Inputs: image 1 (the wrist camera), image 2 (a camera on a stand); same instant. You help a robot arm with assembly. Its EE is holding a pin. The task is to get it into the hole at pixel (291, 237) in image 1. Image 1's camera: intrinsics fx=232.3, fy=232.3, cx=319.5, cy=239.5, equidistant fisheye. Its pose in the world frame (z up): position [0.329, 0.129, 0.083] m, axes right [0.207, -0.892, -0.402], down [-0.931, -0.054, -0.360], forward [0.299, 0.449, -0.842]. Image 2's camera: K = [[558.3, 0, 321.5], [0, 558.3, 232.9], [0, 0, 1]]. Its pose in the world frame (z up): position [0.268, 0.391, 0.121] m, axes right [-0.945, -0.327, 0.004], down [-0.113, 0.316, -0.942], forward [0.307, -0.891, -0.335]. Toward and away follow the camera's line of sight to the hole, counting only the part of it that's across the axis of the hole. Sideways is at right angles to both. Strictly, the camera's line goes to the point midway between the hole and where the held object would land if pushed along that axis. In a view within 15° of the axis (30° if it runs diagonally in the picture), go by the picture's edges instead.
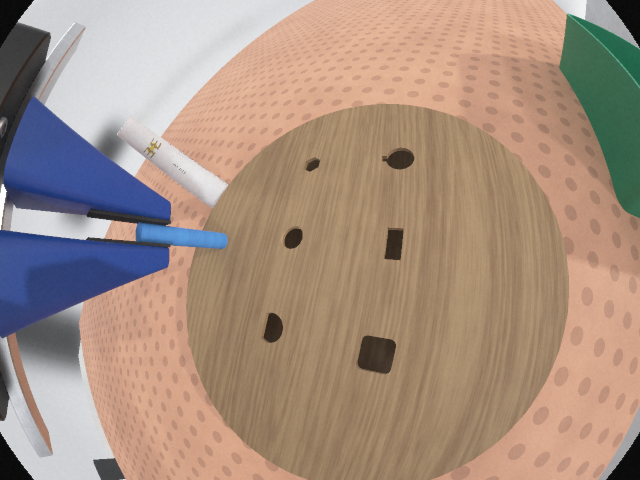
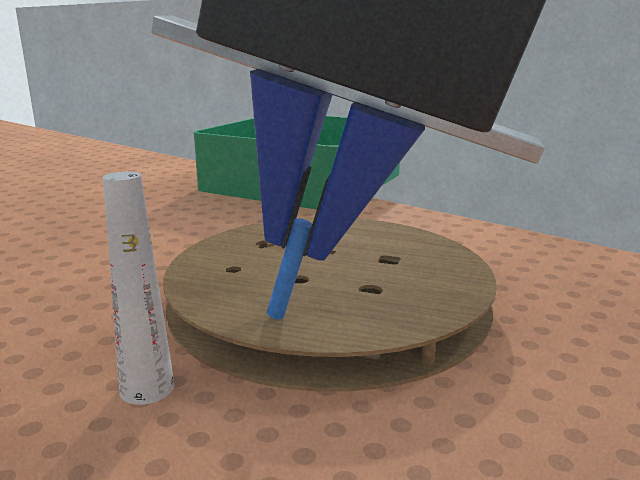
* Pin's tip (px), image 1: [222, 241]
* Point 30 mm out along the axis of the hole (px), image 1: [237, 196]
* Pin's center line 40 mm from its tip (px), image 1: [139, 232]
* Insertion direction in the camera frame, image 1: [0.40, 0.36, 0.84]
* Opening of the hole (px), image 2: [299, 279]
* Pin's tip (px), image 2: [275, 313]
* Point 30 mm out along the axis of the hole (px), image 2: [298, 216]
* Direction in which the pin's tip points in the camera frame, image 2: [-0.28, 0.87, 0.40]
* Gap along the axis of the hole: 1.2 mm
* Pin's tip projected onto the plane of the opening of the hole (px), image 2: [275, 316]
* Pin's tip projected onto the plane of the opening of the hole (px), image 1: [224, 241]
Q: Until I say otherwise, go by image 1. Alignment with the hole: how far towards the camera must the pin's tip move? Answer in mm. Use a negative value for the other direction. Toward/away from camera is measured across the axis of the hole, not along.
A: 33.0
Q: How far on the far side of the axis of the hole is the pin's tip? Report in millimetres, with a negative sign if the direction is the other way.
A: 33.0
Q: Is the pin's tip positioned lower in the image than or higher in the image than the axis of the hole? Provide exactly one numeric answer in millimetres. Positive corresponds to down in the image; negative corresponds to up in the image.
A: 15.4
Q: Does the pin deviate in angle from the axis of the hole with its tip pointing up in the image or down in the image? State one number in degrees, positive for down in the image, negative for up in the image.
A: -16
